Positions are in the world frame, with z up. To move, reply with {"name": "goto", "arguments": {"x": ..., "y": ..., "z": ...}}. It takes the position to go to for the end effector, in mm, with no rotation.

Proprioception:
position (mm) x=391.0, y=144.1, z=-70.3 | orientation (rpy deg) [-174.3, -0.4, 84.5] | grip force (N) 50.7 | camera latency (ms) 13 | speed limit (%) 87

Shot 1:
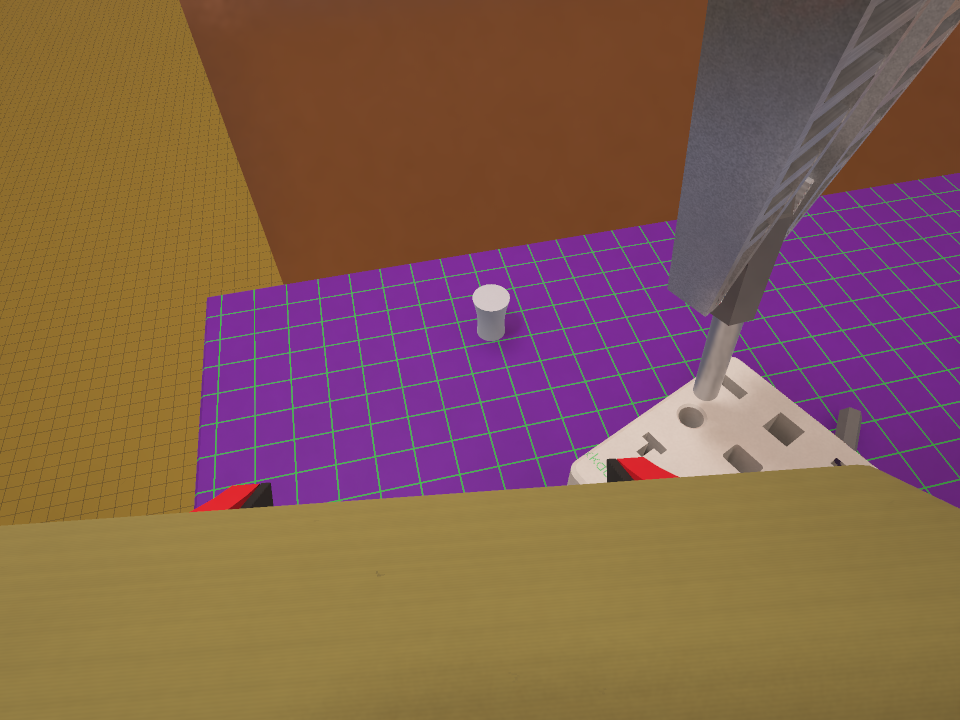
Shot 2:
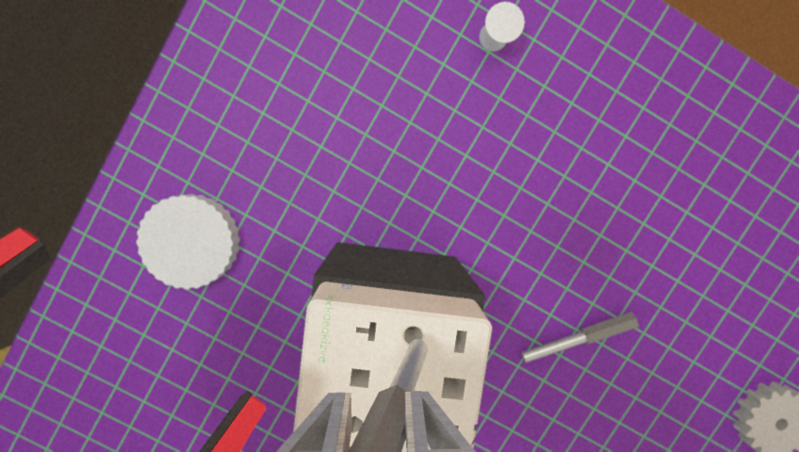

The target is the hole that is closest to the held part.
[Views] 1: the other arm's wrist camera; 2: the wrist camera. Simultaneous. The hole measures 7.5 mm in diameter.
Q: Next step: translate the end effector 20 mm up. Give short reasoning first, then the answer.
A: Now at x=391.0, y=144.1, z=-70.3
Move by x=0.0, y=0.0, z=20.0
x: 391.0 + 0.0 = 391.0
y: 144.1 + 0.0 = 144.1
z: -70.3 + 20.0 = -50.3
=> {"name": "goto", "arguments": {"x": 391.0, "y": 144.1, "z": -50.3}}
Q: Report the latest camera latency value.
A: 13 ms
